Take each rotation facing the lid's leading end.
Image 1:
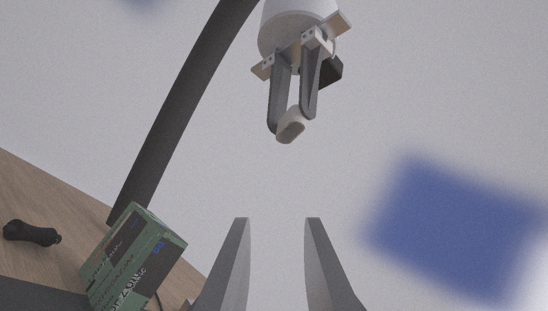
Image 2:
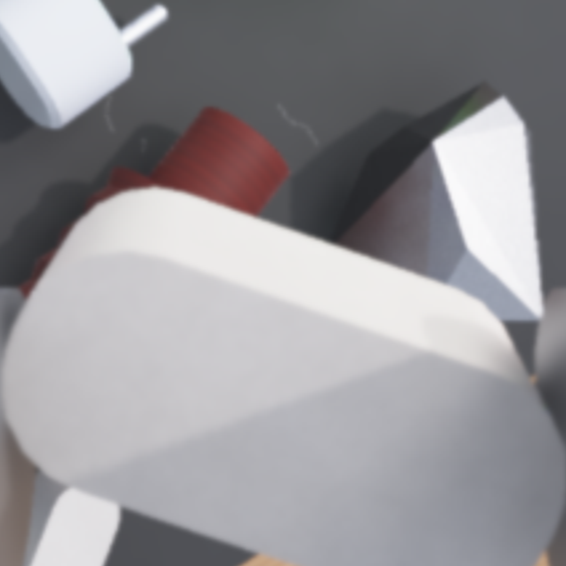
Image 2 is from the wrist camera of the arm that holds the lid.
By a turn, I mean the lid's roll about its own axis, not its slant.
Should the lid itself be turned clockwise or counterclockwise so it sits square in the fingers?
clockwise
